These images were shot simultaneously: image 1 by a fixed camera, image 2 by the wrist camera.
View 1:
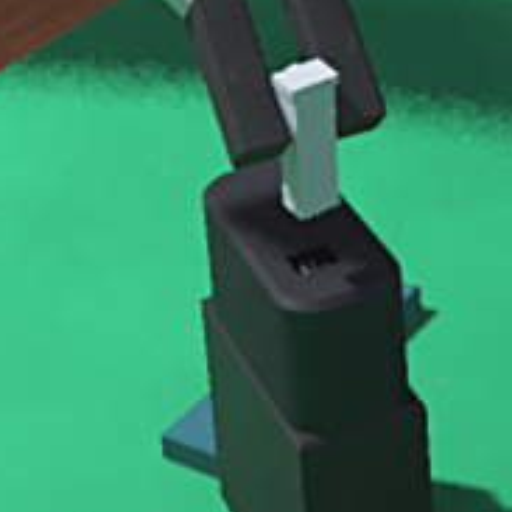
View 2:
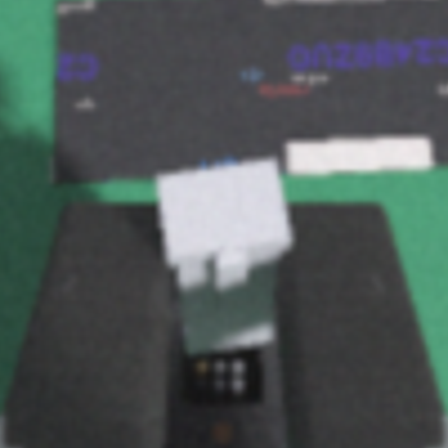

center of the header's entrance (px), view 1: (312,259)
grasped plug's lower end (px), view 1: (311,205)
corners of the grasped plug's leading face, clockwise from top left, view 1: (284,205), (321,189), (339,205), (301,220)
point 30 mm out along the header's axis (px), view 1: (301,123)
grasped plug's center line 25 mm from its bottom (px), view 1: (305,92)
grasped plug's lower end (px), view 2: (224,316)
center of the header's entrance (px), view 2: (222,371)
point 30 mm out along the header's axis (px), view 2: (222,299)
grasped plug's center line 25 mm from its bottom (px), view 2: (223,224)
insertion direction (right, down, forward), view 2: [0.00, 0.51, 0.86]
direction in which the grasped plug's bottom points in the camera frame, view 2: [0.00, 0.56, 0.83]
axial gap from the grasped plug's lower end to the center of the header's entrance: 13.6 mm
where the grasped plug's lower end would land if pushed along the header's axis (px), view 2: (224,347)
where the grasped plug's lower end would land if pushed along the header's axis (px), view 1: (316,266)
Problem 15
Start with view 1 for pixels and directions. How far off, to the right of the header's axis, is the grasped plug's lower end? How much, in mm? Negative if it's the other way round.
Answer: 0.7
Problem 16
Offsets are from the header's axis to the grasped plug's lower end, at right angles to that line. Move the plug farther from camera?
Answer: Yes
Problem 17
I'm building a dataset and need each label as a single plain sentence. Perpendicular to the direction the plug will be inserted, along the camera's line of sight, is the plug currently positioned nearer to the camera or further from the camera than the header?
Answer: It is positioned nearer to the camera.
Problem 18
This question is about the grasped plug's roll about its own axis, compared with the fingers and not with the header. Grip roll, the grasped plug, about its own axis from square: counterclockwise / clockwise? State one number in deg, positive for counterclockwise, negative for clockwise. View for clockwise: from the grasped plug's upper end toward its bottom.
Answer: 9
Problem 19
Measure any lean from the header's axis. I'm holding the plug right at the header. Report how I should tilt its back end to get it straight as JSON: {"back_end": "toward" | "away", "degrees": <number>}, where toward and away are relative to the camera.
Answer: {"back_end": "away", "degrees": 3}
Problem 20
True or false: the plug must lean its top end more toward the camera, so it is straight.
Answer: False
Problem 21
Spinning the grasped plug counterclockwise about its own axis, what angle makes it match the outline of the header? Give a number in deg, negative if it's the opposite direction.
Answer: -9
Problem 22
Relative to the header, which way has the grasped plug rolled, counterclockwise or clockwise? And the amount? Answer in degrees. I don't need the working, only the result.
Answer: counterclockwise, 9 degrees
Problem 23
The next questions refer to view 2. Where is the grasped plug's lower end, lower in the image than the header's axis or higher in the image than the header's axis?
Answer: higher
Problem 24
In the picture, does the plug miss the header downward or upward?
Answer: It misses upward in the picture.
